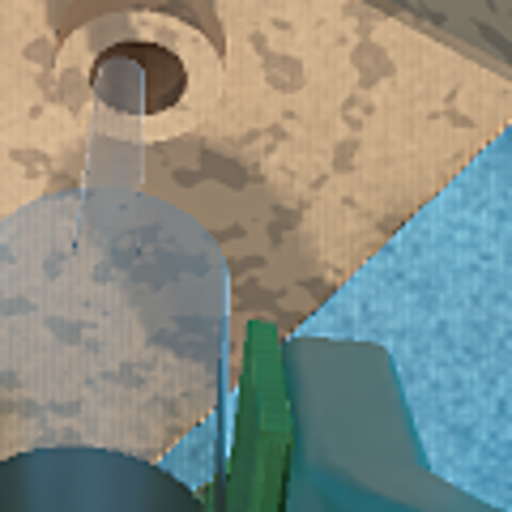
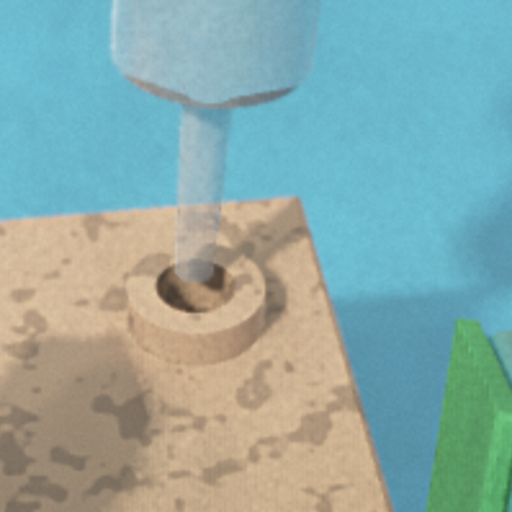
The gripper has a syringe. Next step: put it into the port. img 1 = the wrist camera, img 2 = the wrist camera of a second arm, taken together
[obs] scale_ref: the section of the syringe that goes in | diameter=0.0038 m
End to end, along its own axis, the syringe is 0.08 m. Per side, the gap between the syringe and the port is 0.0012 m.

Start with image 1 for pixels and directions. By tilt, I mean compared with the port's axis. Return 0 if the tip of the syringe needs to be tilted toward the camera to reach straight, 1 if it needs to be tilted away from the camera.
0
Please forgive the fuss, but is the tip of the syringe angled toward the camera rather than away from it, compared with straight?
No
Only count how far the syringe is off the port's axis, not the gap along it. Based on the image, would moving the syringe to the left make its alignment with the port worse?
Yes
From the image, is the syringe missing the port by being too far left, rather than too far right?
Yes
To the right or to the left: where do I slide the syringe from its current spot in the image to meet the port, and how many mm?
To the right, 1.1 mm
